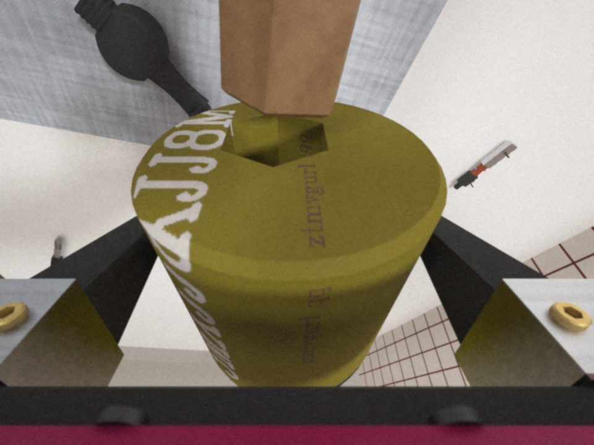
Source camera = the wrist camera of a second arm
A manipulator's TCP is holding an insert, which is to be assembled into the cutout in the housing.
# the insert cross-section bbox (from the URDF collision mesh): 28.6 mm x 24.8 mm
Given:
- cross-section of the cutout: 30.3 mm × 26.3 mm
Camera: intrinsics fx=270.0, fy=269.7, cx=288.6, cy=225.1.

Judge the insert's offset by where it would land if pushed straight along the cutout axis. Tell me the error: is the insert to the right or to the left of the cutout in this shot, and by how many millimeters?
To the right, 2 millimeters
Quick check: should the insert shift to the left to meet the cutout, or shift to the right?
It should shift to the left.
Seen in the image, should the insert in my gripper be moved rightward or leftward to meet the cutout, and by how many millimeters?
Leftward, 2 mm
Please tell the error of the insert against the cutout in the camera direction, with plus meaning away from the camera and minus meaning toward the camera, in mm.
+1 mm
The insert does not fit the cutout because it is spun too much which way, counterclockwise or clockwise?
clockwise
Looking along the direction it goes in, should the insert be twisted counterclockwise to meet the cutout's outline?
Yes.
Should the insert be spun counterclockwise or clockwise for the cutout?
Counterclockwise
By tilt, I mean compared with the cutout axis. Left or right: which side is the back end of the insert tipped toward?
Right
